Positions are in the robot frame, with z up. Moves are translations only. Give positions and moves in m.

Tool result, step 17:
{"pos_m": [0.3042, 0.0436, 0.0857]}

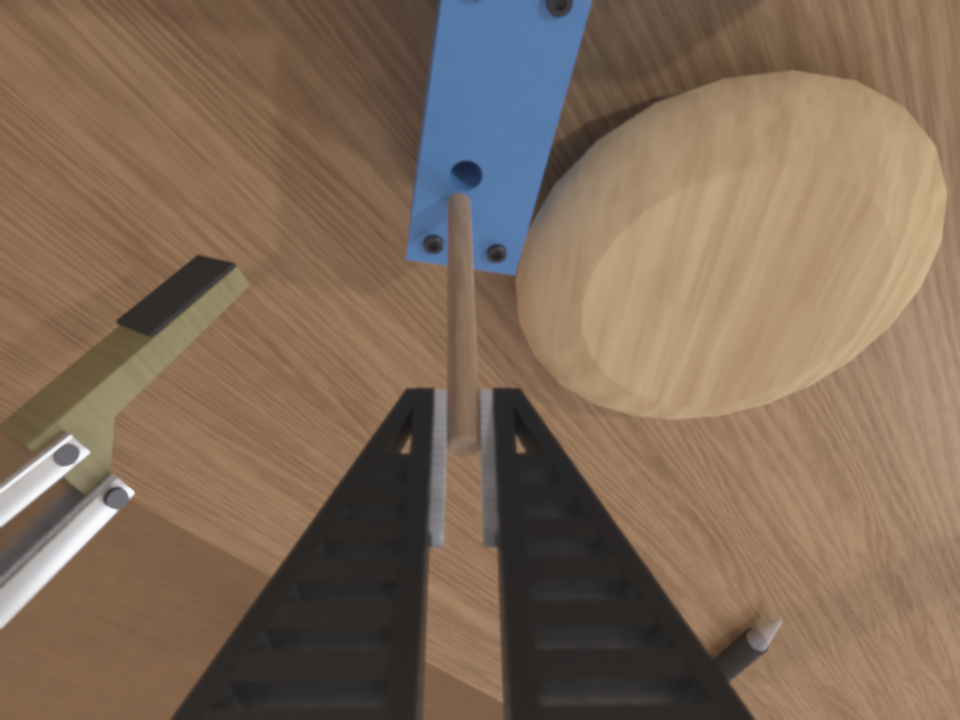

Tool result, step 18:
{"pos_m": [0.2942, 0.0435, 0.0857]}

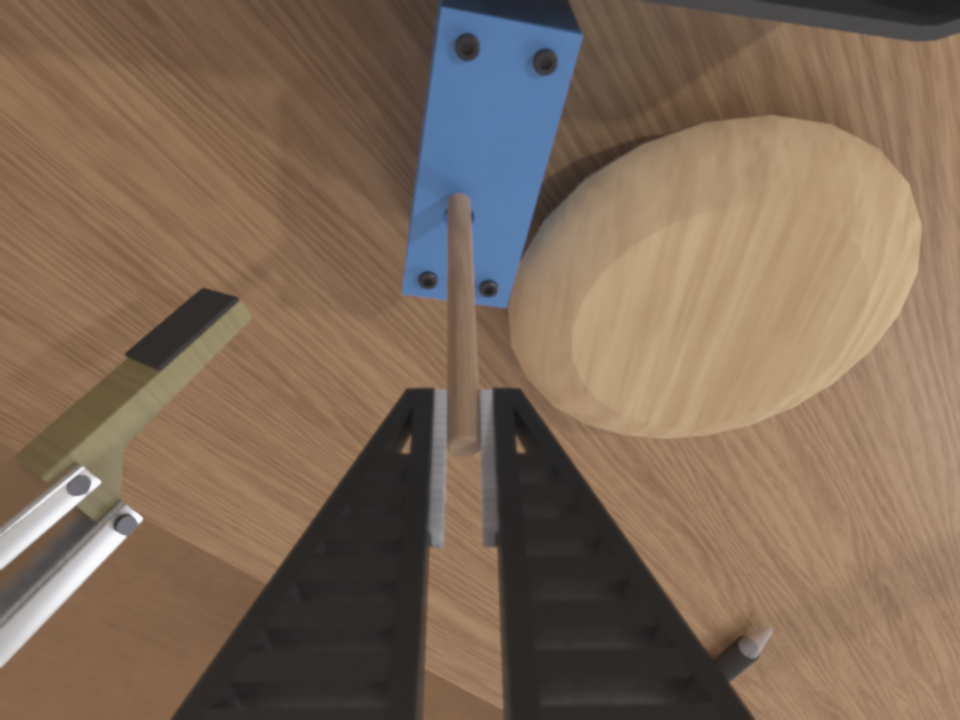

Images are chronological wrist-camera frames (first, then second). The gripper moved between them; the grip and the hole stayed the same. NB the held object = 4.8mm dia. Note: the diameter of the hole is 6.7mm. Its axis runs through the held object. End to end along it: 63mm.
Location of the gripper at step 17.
[0.3042, 0.0436, 0.0857]

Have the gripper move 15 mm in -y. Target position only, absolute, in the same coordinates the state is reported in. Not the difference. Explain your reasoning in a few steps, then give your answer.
Now at [0.2942, 0.0435, 0.0857]
Move by [0.0000, -0.0150, 0.0000]
x: 0.2942 + 0.0000 = 0.2942
y: 0.0435 - 0.0150 = 0.0285
z: 0.0857 + 0.0000 = 0.0857
=> [0.2942, 0.0285, 0.0857]

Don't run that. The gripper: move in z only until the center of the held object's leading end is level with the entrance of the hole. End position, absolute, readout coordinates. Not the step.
[0.2942, 0.0435, 0.0846]
